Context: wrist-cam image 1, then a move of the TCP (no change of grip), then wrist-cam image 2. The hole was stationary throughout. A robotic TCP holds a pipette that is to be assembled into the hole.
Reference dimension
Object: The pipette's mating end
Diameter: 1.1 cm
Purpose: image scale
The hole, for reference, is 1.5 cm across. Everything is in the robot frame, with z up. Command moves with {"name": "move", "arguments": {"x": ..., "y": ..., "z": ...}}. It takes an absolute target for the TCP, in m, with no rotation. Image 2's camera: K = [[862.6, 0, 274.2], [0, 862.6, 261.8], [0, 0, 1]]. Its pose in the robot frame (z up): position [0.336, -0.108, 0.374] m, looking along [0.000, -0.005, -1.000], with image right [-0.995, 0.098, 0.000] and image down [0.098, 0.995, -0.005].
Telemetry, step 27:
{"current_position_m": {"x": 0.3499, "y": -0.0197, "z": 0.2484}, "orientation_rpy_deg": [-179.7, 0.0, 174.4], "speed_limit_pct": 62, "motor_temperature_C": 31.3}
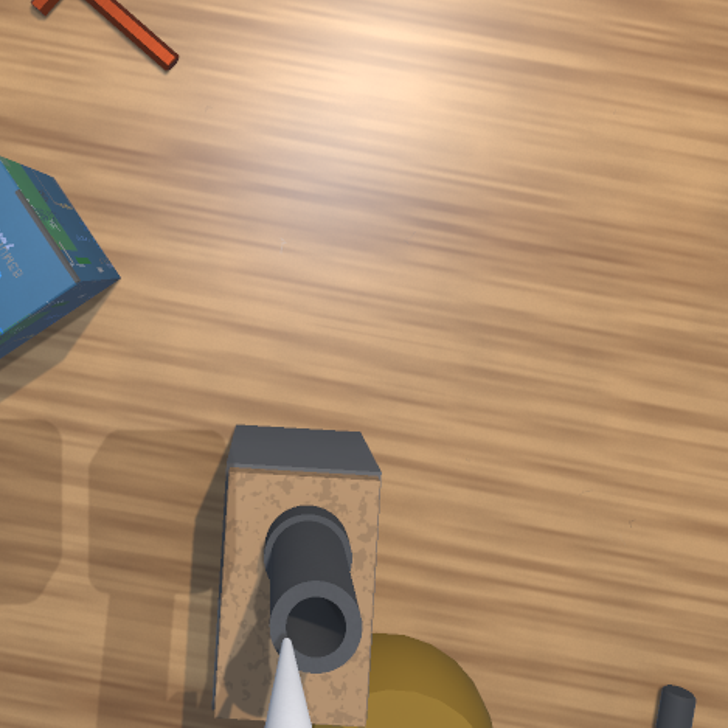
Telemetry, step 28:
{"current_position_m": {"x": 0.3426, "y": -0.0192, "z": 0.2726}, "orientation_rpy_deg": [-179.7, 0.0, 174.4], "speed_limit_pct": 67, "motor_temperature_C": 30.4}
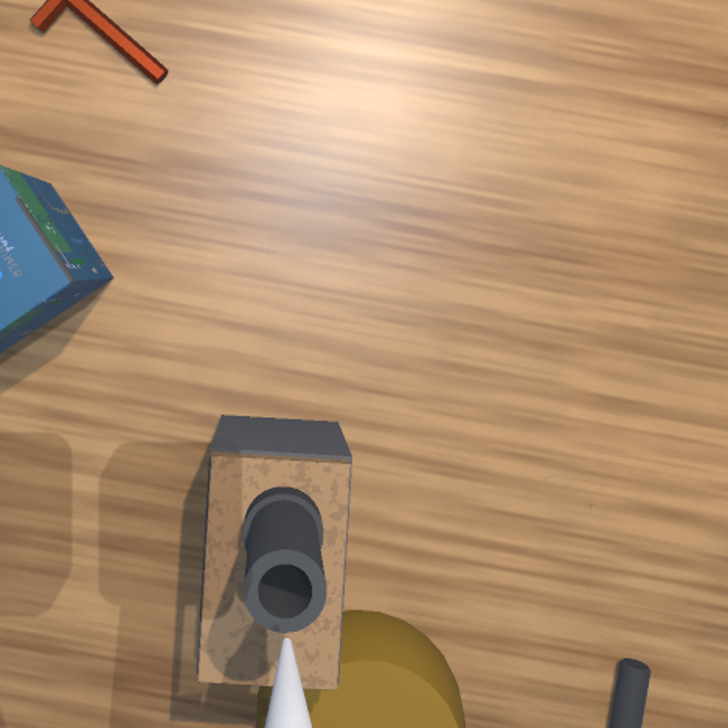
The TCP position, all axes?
{"x": 0.3426, "y": -0.0192, "z": 0.2726}
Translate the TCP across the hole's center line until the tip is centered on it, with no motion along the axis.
{"name": "move", "arguments": {"x": 0.3426, "y": -0.0185, "z": 0.2726}}
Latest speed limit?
67%
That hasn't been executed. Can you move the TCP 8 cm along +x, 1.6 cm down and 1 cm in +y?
{"name": "move", "arguments": {"x": 0.4226, "y": -0.0092, "z": 0.2566}}
